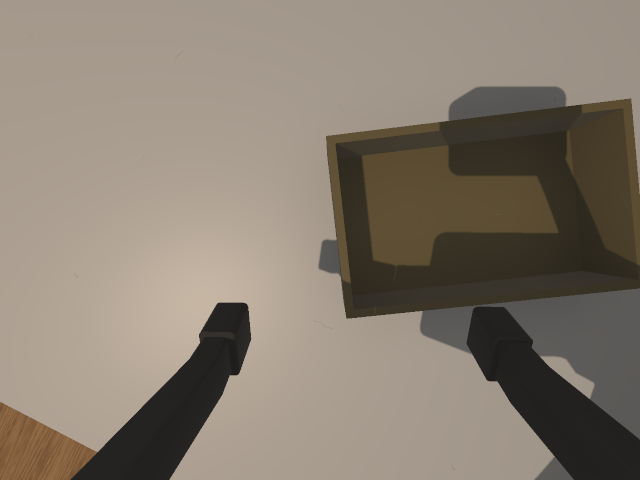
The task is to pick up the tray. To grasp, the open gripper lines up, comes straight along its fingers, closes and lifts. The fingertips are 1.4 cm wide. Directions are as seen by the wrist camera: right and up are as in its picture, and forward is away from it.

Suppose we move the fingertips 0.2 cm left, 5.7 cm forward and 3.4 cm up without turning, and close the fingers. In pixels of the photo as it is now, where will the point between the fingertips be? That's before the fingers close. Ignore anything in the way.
[342, 232]

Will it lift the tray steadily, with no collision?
Yes.

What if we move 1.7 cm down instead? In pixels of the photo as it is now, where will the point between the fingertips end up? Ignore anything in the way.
[358, 371]

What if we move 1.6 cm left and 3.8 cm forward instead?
[314, 303]

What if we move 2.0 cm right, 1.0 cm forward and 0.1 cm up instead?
[408, 314]

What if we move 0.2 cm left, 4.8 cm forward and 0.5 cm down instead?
[344, 309]

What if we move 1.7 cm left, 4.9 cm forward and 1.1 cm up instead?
[312, 277]
